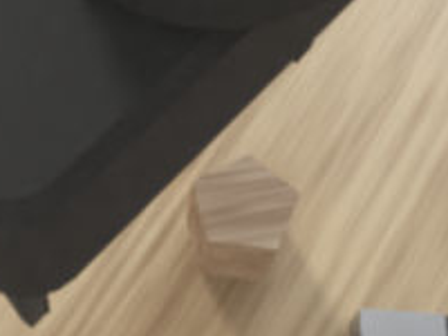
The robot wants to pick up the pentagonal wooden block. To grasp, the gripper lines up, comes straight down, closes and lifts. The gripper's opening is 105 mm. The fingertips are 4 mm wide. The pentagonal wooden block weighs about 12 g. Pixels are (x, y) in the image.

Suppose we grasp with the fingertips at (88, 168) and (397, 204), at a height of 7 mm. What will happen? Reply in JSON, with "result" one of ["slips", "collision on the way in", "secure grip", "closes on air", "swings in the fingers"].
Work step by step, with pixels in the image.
Way in: clear.
The fingers overlap it by 18 mm from their tips.
They meet a corner or a slope.
That's too steep for friction to hold.
Answer: {"result": "slips"}
